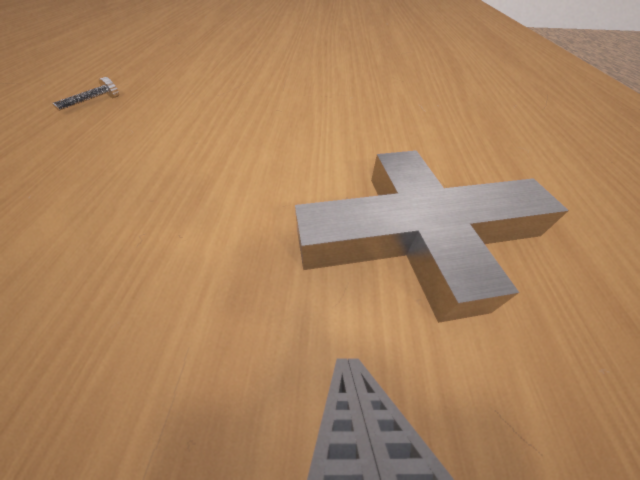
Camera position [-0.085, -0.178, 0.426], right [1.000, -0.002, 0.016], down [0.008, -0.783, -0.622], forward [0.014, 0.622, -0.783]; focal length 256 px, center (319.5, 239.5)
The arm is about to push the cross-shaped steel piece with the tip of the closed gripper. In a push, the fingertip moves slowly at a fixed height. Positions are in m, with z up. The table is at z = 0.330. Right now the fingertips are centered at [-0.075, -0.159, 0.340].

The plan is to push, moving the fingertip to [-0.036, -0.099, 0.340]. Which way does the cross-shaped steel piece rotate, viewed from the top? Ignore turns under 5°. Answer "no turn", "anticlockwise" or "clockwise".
no turn
